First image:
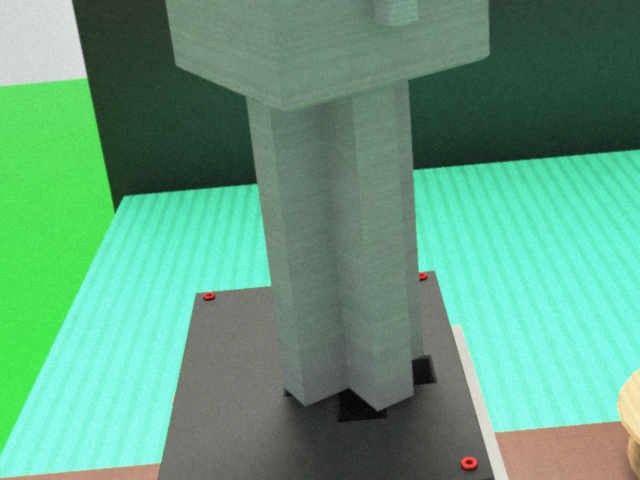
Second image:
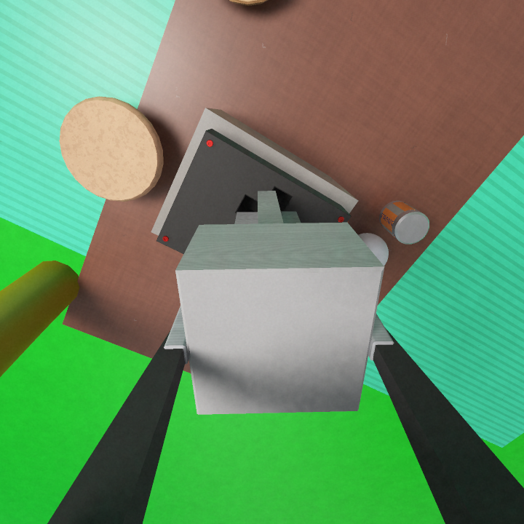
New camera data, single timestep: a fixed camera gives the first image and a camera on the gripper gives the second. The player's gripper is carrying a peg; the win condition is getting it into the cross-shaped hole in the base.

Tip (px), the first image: [355, 370]
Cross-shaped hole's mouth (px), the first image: [358, 375]
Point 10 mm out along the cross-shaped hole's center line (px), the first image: [356, 346]
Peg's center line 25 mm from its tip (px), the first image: [348, 296]
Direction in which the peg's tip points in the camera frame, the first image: [0.10, 0.90, 0.42]
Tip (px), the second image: [266, 220]
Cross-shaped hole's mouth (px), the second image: [267, 218]
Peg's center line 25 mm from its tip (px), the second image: [267, 232]
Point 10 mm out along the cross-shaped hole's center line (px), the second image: [268, 223]
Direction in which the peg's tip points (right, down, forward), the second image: [-0.02, -0.43, 0.90]
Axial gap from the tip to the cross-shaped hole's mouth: 1 mm
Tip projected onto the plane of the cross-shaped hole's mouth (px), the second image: [266, 219]
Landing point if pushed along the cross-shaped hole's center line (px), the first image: [355, 374]
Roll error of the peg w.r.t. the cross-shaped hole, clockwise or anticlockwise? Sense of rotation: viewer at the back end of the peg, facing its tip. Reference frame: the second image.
Anticlockwise
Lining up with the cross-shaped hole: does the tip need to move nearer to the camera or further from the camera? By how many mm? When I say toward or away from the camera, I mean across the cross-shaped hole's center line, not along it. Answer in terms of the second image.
1 mm nearer
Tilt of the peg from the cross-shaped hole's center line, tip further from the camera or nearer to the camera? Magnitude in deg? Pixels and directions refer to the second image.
0 degrees
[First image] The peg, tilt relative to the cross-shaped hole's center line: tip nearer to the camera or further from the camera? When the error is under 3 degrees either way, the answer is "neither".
neither
